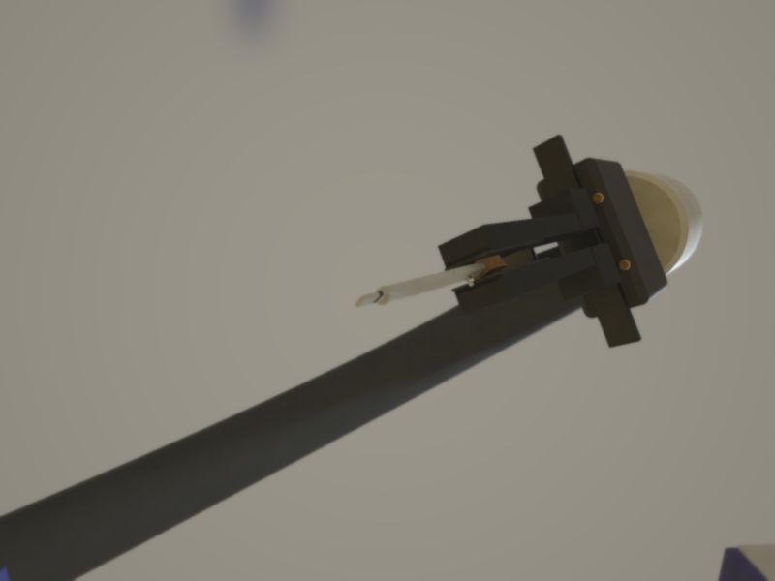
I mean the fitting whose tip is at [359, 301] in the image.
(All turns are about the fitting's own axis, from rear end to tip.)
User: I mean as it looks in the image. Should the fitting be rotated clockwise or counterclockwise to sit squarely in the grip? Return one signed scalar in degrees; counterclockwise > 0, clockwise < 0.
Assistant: -19
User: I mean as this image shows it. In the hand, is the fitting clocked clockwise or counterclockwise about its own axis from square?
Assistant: counterclockwise
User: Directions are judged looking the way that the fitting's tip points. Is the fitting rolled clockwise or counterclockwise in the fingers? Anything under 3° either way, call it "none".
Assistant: clockwise
